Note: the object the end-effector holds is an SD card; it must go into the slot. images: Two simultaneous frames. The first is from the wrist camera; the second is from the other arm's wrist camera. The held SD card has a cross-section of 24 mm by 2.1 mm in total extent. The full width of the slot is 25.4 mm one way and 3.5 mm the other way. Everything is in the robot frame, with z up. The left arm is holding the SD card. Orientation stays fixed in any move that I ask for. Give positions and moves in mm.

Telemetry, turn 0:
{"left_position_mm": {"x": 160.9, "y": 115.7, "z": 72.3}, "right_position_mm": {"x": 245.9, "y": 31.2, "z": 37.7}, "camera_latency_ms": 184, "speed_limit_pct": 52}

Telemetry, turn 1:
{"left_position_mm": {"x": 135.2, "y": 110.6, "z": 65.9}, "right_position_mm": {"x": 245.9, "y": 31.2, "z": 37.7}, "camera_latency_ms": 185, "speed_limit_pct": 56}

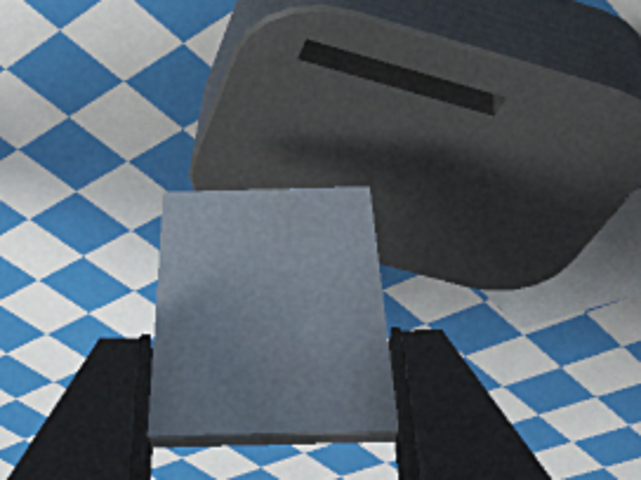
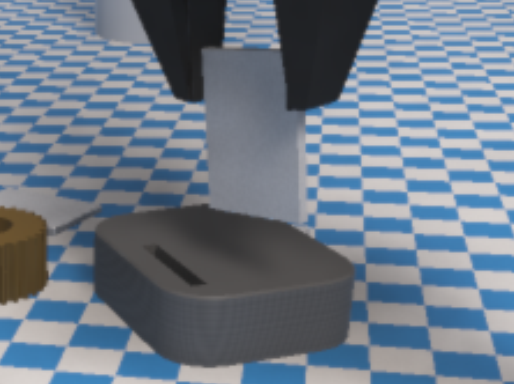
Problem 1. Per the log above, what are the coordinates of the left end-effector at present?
{"x": 135.2, "y": 110.6, "z": 65.9}
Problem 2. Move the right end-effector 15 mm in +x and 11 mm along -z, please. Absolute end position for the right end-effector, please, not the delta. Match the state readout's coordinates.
{"x": 260.9, "y": 31.2, "z": 26.7}
